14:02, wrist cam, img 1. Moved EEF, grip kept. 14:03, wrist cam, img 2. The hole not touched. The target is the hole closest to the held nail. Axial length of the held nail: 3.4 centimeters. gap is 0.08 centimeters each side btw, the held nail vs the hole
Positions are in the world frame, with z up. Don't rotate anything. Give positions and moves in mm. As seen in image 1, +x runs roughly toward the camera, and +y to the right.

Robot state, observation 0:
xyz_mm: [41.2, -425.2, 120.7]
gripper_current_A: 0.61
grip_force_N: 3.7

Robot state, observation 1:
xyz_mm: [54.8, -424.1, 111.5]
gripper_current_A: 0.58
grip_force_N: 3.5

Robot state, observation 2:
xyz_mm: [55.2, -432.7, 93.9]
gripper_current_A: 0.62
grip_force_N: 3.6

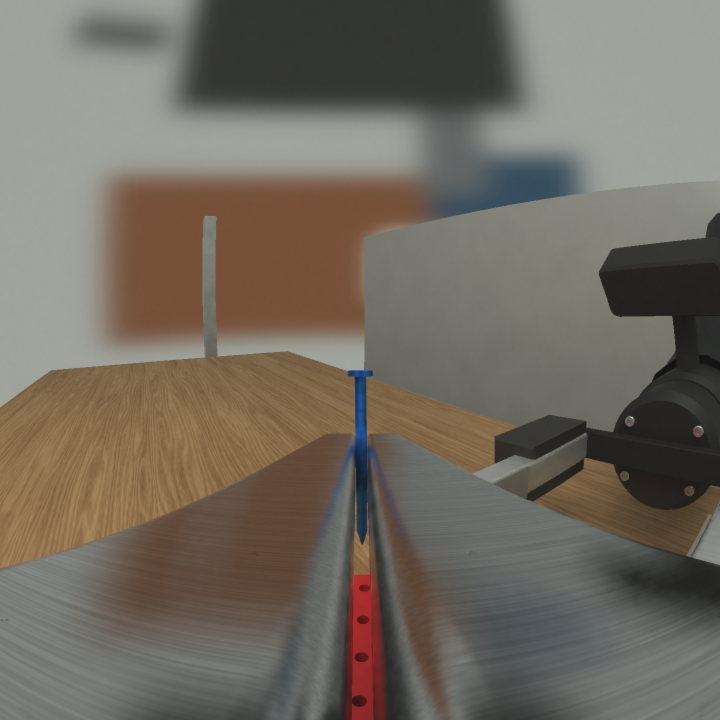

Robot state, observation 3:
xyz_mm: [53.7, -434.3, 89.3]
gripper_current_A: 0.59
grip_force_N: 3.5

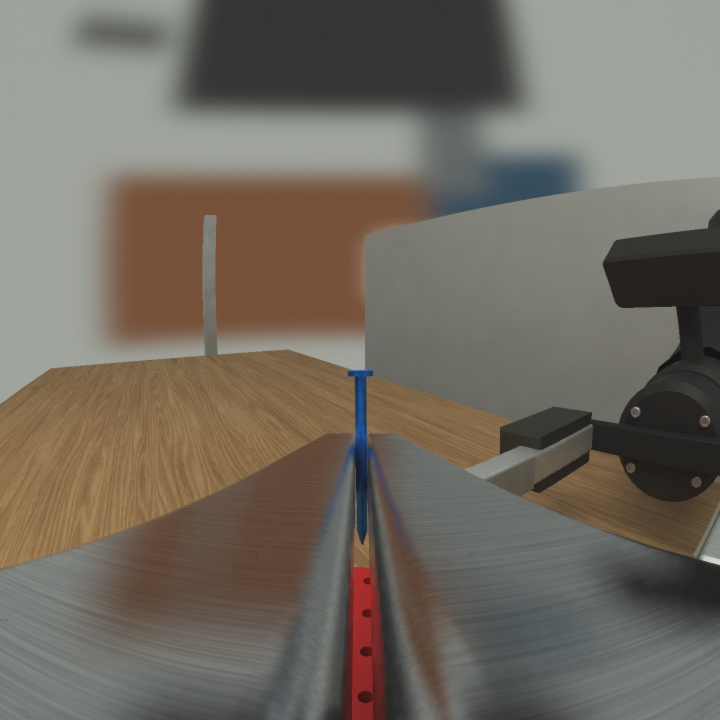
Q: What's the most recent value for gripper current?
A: 0.59 A
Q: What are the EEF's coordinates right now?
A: [53.7, -434.3, 89.3]
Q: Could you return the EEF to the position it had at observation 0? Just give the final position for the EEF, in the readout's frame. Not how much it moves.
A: [41.2, -425.2, 120.7]
